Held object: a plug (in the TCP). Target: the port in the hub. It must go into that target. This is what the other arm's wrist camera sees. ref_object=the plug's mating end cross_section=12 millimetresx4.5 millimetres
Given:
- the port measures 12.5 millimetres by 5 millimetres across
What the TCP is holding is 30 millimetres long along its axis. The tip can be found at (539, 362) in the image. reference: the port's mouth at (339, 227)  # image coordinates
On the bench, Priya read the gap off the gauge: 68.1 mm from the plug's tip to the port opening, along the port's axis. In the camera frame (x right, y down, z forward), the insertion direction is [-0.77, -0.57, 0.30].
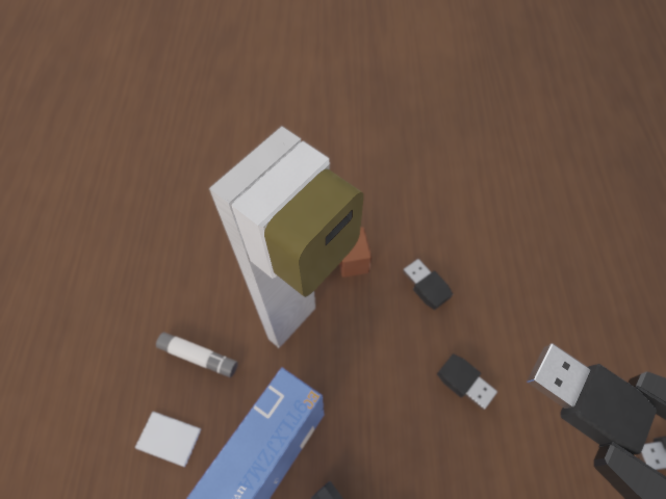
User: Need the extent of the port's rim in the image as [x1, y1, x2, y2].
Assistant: [325, 210, 352, 245]

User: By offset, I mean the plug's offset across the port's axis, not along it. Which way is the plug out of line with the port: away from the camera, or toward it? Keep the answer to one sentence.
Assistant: It is out of line away from the camera.

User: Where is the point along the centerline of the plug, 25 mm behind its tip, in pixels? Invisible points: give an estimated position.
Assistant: (622, 419)

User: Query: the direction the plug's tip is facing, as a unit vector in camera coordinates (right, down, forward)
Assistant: [-0.81, -0.57, 0.15]

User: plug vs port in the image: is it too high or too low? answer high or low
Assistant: high

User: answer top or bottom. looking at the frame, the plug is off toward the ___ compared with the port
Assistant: top

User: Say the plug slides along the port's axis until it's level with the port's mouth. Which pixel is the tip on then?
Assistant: (344, 223)

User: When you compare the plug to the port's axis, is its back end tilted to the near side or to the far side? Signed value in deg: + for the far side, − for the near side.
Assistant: 9

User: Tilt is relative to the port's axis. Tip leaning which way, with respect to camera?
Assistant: Toward the camera.

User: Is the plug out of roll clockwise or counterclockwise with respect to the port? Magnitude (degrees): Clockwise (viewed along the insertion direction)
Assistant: 0 degrees

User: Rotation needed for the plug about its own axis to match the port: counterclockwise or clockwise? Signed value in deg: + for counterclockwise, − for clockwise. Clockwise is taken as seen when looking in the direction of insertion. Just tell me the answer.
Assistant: 0
